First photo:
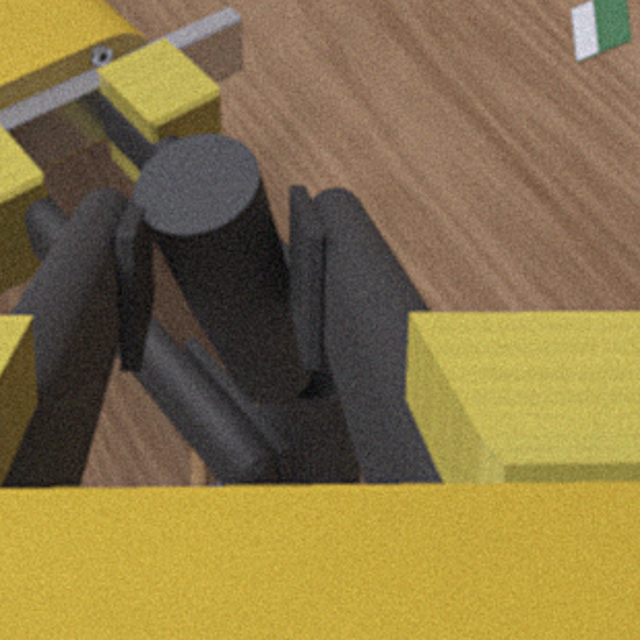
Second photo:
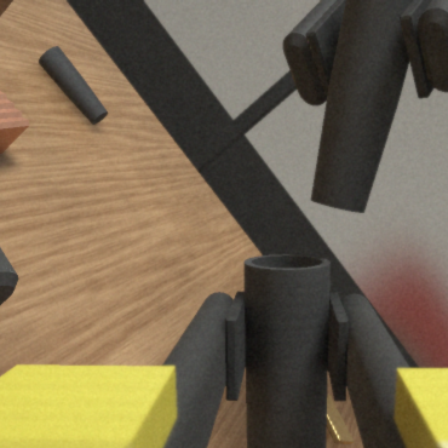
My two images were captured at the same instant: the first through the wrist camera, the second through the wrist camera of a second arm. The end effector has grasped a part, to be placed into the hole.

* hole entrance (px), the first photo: (309, 362)
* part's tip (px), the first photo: (272, 371)
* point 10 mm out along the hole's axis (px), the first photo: (308, 323)
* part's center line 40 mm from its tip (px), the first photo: (206, 208)
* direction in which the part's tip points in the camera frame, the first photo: [0.22, 0.55, 0.80]
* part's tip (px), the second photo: (337, 206)
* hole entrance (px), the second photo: (287, 261)
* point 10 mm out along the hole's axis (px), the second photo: (287, 213)
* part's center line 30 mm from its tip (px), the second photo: (372, 58)
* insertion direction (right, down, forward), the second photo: [-0.01, 0.95, 0.30]
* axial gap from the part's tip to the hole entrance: 1.12 cm
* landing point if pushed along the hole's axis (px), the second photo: (336, 257)
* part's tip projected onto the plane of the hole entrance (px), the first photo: (275, 414)
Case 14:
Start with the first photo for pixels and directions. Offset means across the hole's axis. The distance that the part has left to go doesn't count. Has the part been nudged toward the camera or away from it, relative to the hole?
Toward it
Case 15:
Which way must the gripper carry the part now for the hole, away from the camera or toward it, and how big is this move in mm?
Away from the camera, 10.4 mm.
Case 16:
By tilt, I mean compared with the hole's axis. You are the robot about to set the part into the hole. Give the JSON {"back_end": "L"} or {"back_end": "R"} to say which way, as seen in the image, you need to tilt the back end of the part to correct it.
{"back_end": "R"}
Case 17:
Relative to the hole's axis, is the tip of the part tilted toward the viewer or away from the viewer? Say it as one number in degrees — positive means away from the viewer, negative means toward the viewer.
7
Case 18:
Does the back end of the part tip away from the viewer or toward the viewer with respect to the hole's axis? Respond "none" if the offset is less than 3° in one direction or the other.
toward
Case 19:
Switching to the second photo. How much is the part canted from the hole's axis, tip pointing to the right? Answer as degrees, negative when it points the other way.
-12
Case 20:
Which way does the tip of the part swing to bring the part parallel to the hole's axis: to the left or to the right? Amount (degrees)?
right, 12°
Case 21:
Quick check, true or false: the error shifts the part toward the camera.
False
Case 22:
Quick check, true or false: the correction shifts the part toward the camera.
True
